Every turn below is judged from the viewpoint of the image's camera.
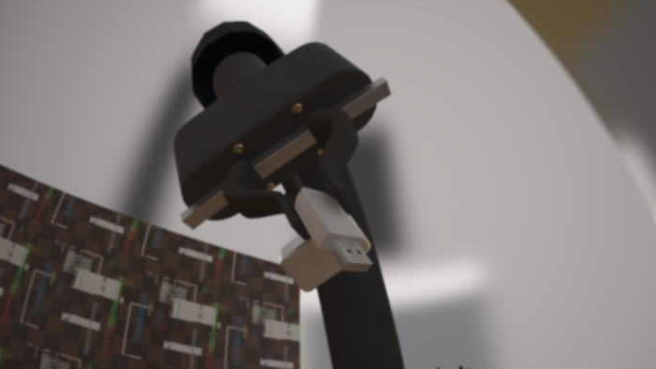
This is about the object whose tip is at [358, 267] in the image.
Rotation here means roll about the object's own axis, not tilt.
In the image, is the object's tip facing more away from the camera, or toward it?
toward
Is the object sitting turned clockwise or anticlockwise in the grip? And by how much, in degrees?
30 degrees anticlockwise
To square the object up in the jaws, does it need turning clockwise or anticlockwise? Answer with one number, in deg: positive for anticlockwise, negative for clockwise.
-30
